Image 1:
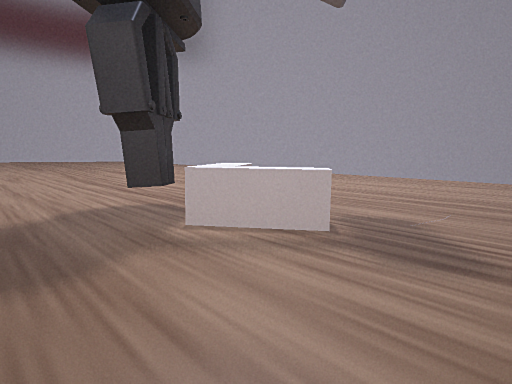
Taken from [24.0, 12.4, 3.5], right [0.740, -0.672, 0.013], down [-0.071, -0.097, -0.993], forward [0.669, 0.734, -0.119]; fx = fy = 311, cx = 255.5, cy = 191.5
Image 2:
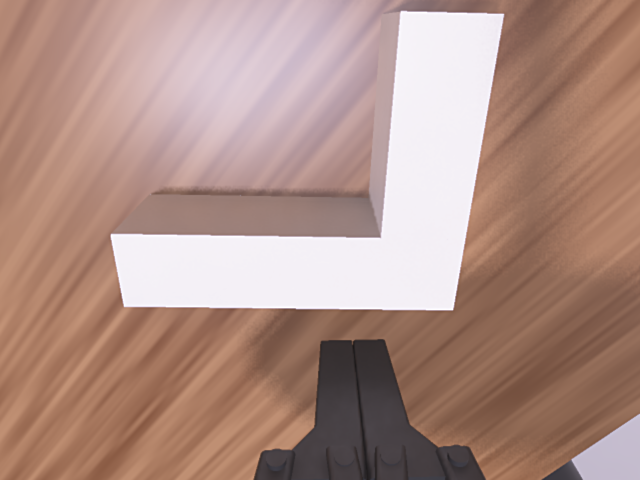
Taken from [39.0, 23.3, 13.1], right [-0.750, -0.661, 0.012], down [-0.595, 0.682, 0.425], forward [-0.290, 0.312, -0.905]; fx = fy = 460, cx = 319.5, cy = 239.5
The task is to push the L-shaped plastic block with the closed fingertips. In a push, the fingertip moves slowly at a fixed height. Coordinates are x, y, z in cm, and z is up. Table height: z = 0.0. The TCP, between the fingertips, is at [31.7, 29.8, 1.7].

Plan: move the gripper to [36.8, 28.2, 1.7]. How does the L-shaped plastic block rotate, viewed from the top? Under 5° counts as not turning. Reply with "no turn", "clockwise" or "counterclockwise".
clockwise

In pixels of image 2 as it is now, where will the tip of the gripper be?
[255, 231]

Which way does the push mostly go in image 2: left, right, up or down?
up
